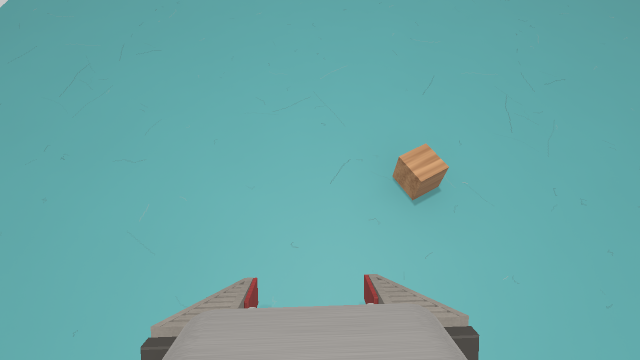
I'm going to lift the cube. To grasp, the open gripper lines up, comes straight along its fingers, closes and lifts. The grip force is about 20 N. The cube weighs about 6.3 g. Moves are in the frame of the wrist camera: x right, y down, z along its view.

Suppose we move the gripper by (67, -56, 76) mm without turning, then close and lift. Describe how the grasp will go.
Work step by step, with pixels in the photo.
Open fingertips: (381, 166) and (451, 165)
Their height above the table: 11 mm
Way in: clear.
The fingers overlap it by 20 mm from their tips.
Width at the pads: 28 mm
Once gripped, the pads press on it head-on.
Weight: about 6.3 g
Center of mass: (419, 171)
The pads can hold that.
Answer: It's held firmly, and lifts cleanly.
